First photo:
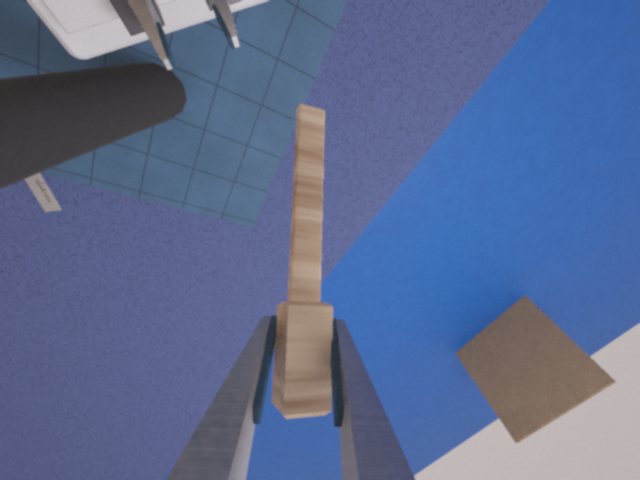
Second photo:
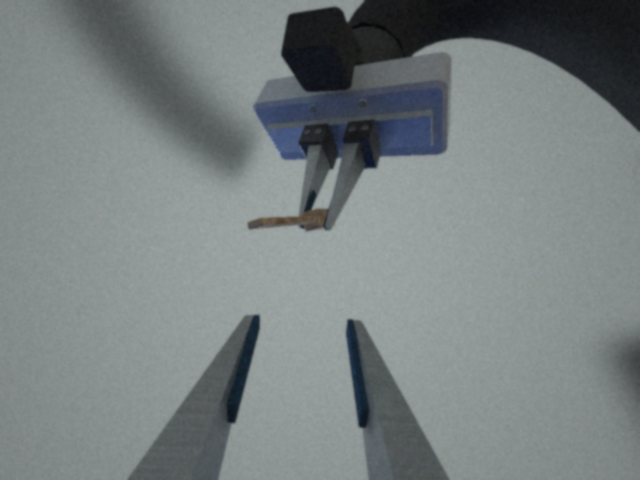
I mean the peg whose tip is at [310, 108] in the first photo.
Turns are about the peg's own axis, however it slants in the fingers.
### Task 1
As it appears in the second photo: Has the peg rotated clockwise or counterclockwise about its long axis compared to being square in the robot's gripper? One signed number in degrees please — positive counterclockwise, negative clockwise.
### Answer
19
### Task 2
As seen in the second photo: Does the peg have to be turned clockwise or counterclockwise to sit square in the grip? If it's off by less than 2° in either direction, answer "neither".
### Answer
Clockwise
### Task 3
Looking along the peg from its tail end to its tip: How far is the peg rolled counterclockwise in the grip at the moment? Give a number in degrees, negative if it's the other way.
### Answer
-19
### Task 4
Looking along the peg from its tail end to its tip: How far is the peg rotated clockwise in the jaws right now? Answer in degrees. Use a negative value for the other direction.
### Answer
19
